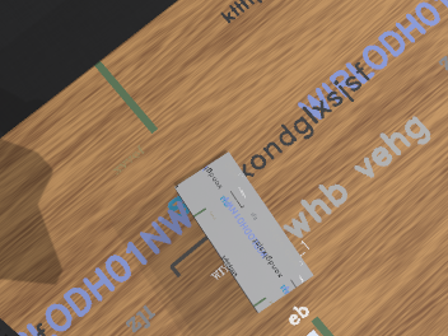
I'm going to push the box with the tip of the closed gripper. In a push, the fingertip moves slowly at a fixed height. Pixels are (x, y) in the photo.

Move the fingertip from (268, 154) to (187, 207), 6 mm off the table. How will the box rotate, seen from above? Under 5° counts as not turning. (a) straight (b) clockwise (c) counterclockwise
c
